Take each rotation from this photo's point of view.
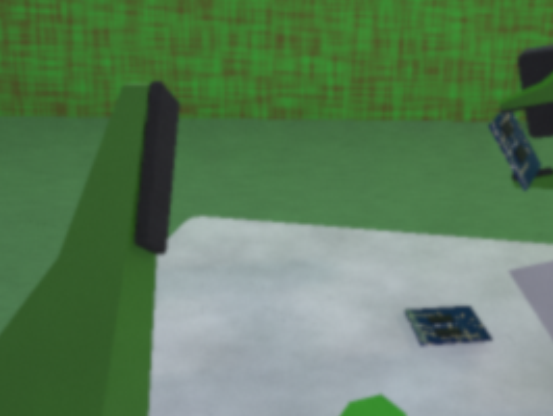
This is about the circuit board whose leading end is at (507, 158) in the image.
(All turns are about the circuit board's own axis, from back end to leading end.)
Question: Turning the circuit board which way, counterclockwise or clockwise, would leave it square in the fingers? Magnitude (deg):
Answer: 19° clockwise
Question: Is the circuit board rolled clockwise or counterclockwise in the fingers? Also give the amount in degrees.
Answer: 19° counterclockwise
